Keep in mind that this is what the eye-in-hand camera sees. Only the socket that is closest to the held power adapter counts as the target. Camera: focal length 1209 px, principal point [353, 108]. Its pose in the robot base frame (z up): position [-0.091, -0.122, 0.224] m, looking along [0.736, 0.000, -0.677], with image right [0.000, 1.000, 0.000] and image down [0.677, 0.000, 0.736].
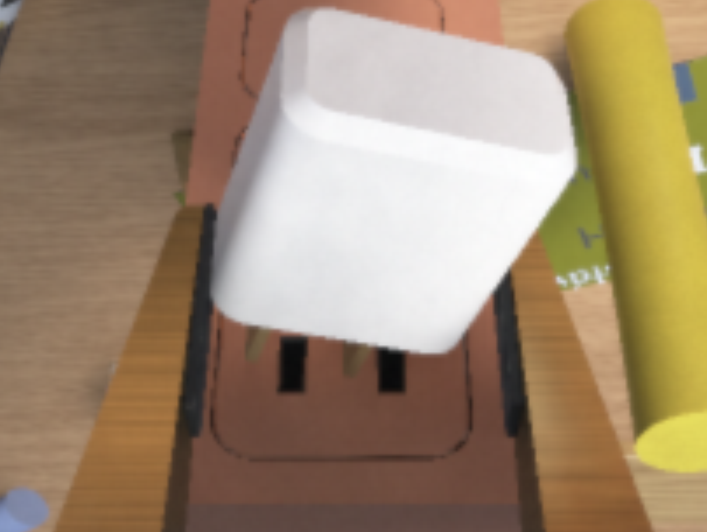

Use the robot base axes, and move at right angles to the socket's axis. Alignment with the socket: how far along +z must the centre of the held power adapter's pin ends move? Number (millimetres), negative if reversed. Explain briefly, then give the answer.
Move right ≈ 5.3 mm, along [0.00, 1.00, -0.05]
Move farther from the camera ≈ -0.5 mm, along [0.00, -0.05, -1.00]
z: 5.3 × -0.05 + -0.5 × -1.0 = 0.2 mm
Answer: 0.2
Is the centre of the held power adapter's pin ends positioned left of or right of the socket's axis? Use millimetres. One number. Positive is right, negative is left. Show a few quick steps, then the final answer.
Leading end at [300, 348], socket at [341, 364]
Gap along the axis ≈ 3.5 mm
Pushed straight in, it lands at [300, 363]
Its miss has a component of 41.0 px left
Scale that way ≈ 7.76 px/mm
Offset = 41.0 / 7.76 = 5.3 mm
Answer: -5.3
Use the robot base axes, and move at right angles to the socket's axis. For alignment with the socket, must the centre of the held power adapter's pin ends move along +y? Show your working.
Move right ≈ 5.3 mm, along [0.00, 1.00, -0.05]
Move farther from the camera ≈ -0.5 mm, along [0.00, -0.05, -1.00]
y: 5.3 × 1.0 + -0.5 × -0.05 = 5.3 mm
Answer: Yes
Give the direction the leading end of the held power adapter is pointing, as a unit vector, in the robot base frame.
[0.96, -0.29, 0.00]
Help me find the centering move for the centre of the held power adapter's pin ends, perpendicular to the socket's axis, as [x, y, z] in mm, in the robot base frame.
[0.0, 5.3, 0.2]
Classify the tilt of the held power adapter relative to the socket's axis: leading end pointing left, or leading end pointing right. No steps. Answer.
Left
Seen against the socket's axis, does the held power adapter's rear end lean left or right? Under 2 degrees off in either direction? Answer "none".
Right
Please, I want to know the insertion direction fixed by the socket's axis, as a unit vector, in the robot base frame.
[1.00, 0.00, 0.00]
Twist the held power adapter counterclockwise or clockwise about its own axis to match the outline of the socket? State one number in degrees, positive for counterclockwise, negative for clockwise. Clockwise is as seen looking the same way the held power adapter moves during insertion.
0
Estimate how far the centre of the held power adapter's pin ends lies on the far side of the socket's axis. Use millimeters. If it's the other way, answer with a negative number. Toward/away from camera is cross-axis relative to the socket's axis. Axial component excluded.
0.5
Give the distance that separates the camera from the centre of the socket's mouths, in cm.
15.9 cm
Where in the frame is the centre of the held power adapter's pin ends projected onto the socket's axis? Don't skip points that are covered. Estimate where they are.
[341, 350]
